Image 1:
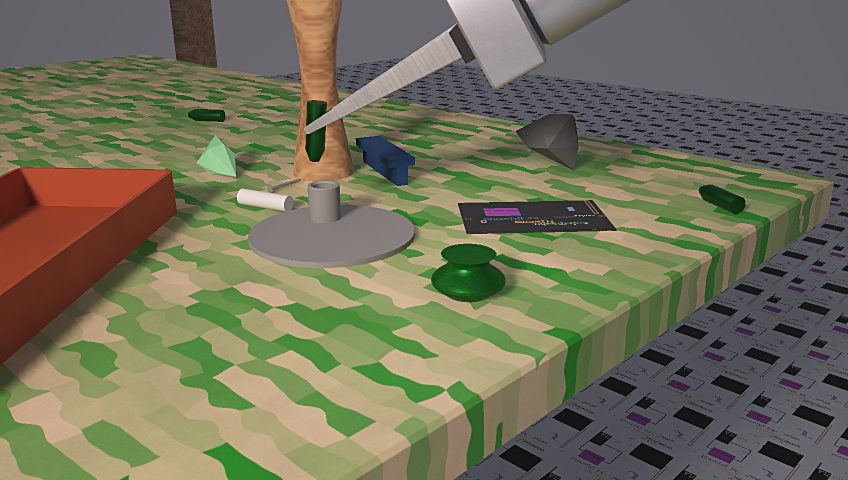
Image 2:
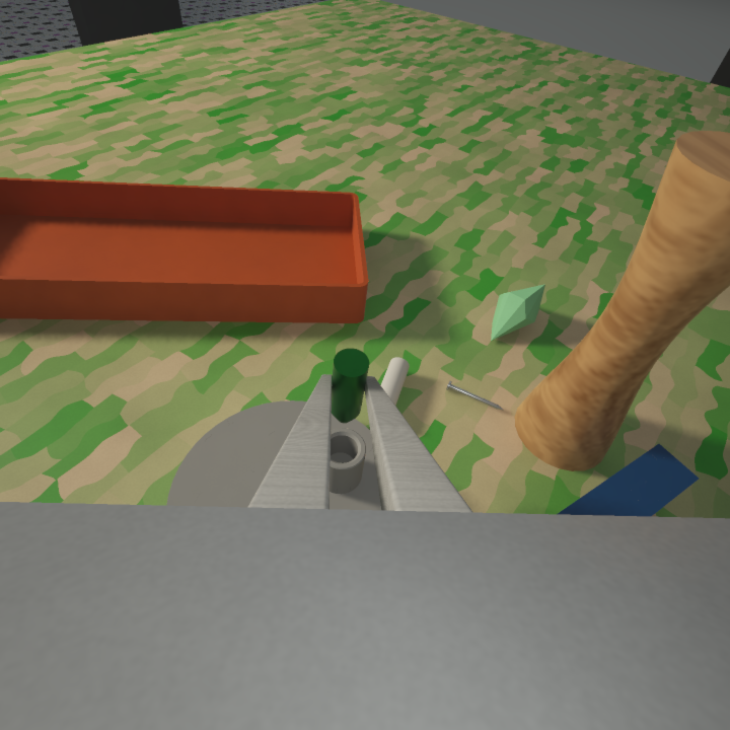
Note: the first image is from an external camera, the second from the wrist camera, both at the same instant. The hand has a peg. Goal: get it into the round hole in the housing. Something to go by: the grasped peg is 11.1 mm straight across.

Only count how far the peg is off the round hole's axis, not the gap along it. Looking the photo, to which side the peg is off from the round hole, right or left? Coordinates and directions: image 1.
Left

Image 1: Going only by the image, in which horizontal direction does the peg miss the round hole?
Leftward

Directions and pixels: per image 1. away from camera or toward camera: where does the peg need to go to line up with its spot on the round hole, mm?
toward camera, 1 mm

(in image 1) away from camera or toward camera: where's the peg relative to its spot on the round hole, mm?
away from camera, 1 mm

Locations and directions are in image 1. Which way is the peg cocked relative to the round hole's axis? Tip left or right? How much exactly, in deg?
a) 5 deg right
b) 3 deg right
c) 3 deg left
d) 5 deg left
d

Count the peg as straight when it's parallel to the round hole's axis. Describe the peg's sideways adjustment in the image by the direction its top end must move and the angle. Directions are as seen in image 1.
Left, 5°

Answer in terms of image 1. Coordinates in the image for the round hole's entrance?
(323, 184)

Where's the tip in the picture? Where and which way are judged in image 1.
(314, 160)

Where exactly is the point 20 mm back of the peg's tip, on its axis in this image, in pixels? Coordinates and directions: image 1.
(315, 126)

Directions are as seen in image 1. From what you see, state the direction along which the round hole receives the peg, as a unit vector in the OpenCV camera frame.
[0.00, 0.93, 0.36]

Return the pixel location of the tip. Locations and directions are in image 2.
(344, 416)

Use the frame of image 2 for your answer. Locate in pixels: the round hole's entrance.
(342, 447)

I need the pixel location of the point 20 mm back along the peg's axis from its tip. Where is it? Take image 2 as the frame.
(348, 386)

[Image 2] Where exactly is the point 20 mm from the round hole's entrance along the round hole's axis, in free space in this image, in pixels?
(345, 417)

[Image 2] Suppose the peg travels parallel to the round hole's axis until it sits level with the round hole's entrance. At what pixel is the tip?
(342, 437)

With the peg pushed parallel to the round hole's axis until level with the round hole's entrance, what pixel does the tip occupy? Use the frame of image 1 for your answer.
(315, 184)

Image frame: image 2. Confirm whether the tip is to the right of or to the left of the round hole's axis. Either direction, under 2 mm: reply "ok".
ok

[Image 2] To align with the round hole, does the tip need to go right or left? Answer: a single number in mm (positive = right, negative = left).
0

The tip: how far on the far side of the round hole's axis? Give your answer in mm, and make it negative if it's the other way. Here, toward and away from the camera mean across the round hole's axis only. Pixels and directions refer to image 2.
4

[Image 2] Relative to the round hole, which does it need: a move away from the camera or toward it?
toward
